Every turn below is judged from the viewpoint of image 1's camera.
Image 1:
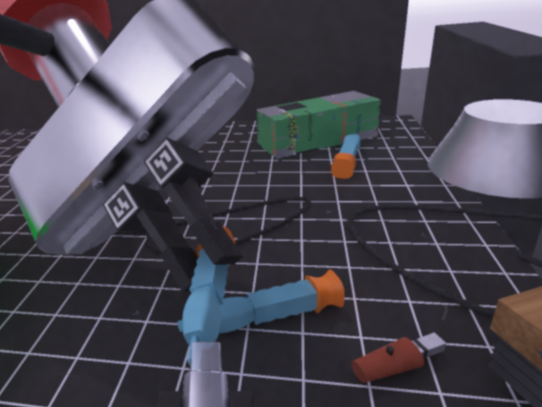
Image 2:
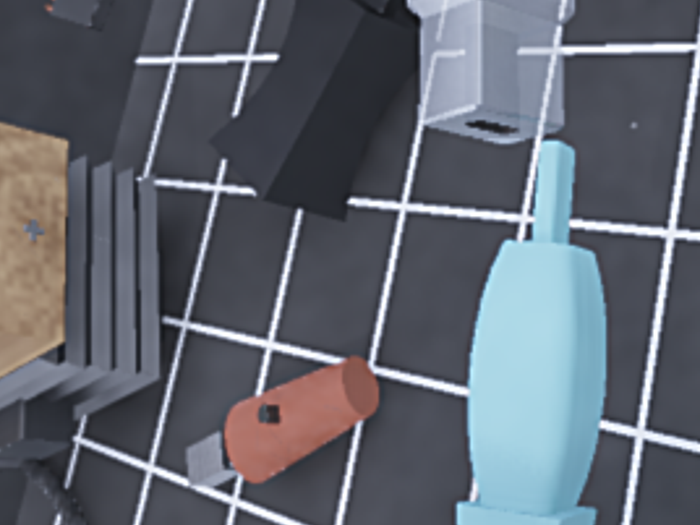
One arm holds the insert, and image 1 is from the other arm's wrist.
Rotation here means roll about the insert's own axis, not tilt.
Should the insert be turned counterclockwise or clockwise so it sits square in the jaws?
counterclockwise
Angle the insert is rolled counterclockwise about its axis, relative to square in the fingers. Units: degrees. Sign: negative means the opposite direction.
-22
